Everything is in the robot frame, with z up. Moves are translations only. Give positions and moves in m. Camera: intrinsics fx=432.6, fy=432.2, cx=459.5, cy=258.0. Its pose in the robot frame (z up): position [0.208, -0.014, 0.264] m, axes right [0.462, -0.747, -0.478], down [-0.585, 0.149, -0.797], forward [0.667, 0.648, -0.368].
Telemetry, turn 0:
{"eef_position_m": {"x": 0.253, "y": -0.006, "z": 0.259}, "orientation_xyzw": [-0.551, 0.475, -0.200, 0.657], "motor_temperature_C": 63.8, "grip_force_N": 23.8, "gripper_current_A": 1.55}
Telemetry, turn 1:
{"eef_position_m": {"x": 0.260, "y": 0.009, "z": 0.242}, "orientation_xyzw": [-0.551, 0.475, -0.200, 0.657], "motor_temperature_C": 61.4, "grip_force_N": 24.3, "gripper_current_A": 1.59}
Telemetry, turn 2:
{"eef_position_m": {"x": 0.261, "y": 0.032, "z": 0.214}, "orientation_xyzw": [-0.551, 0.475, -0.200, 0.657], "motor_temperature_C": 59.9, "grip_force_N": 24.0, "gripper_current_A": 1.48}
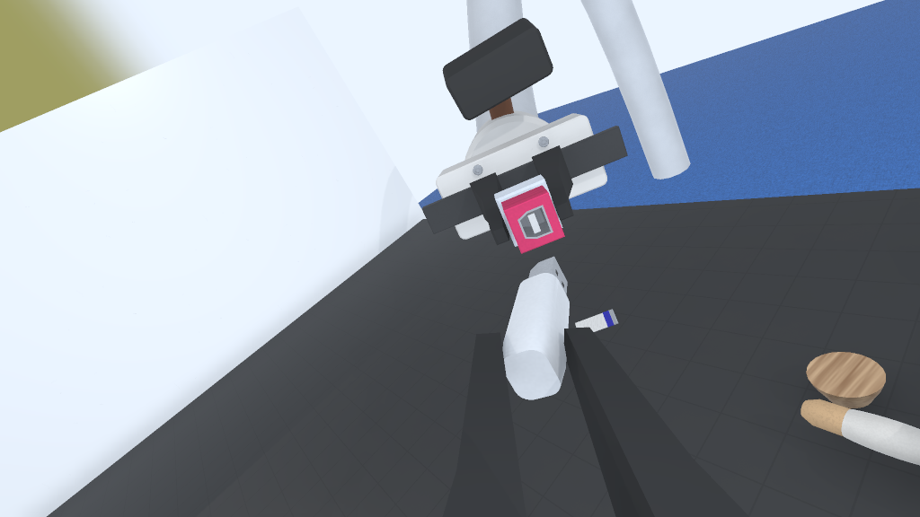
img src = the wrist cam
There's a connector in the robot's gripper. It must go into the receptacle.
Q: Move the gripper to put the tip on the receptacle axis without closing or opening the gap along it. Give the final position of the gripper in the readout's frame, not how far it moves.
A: {"x": 0.263, "y": 0.030, "z": 0.220}

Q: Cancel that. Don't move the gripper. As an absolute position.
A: {"x": 0.261, "y": 0.032, "z": 0.214}

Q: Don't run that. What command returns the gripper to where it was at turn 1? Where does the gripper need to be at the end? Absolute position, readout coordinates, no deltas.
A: {"x": 0.260, "y": 0.009, "z": 0.242}
